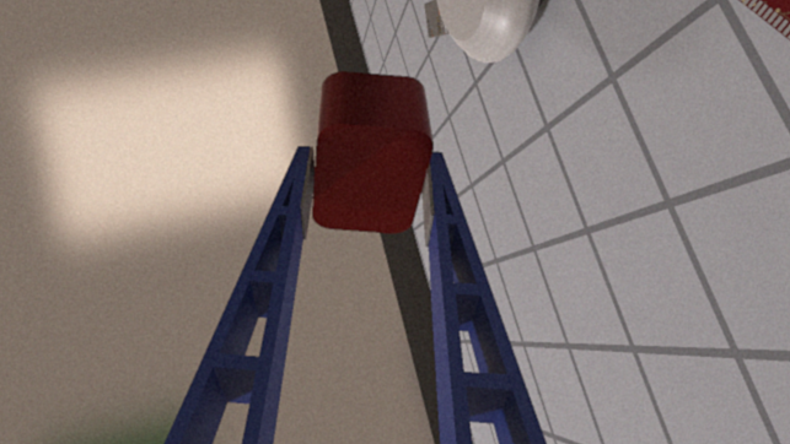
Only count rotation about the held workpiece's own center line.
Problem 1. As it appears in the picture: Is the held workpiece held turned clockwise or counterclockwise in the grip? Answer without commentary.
clockwise
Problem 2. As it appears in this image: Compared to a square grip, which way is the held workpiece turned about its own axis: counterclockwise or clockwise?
clockwise
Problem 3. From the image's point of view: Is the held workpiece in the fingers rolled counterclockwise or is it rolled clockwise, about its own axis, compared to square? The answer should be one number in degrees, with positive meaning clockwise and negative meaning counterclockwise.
5
